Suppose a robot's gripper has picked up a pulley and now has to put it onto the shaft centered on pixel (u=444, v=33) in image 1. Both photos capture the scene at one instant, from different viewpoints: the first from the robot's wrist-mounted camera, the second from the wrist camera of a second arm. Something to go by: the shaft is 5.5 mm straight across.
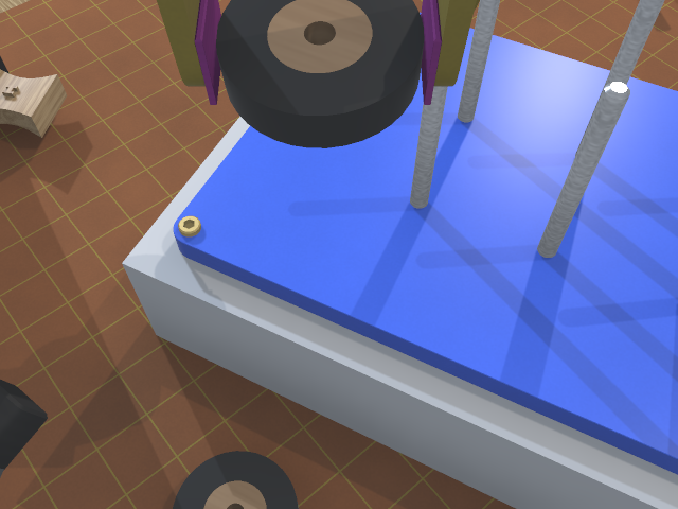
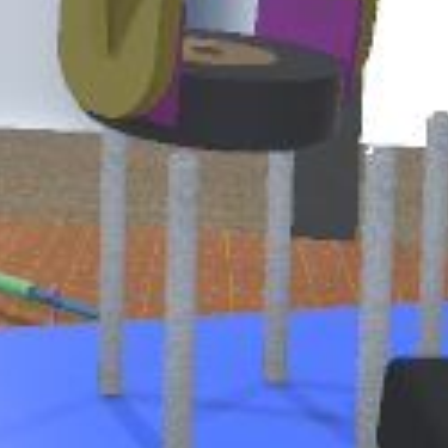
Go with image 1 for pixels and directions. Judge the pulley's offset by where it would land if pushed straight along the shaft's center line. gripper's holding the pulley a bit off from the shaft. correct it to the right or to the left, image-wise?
to the right
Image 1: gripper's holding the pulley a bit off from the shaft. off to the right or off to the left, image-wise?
to the left
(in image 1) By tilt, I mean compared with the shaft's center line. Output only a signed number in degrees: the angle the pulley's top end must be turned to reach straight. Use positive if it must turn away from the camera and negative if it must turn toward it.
6.7
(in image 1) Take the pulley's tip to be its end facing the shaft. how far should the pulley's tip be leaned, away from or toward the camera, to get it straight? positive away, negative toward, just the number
-6.7°
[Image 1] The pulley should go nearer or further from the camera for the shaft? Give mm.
Further, 30.0 mm.
